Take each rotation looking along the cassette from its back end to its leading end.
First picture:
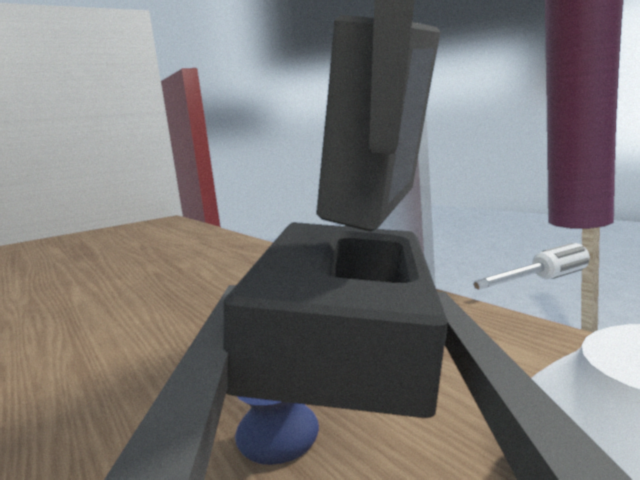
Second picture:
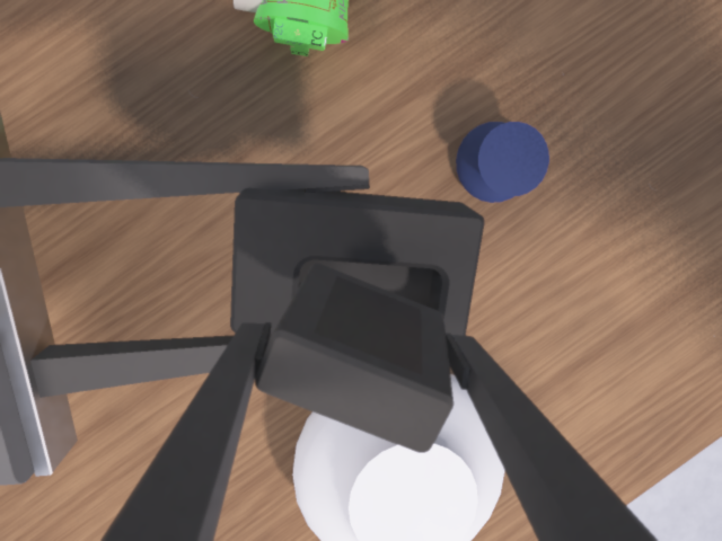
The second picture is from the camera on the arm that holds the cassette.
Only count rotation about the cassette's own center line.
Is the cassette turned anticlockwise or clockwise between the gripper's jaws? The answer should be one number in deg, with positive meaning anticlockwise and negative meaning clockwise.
-16
